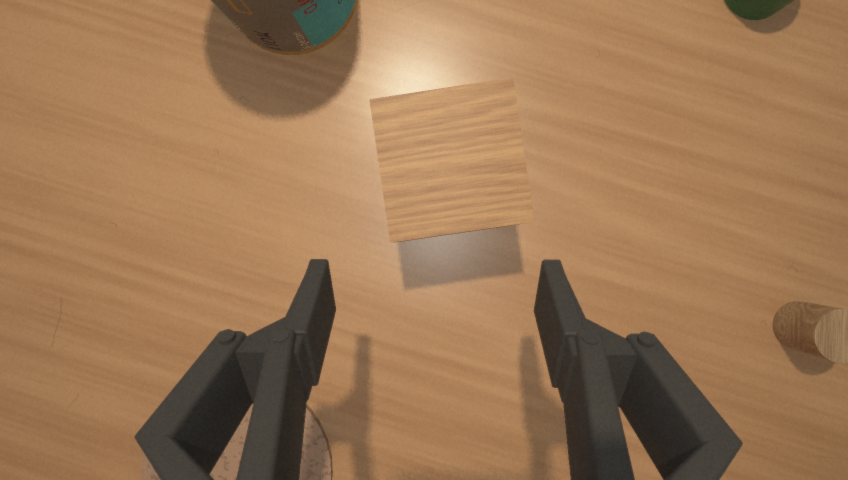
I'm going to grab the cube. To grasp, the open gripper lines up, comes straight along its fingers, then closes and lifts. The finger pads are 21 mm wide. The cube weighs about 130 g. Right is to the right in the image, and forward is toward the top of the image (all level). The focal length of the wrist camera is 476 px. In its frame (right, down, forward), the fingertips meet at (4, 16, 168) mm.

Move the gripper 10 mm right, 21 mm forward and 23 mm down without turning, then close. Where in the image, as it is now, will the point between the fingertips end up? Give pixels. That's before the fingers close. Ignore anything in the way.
(460, 226)

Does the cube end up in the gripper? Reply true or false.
false
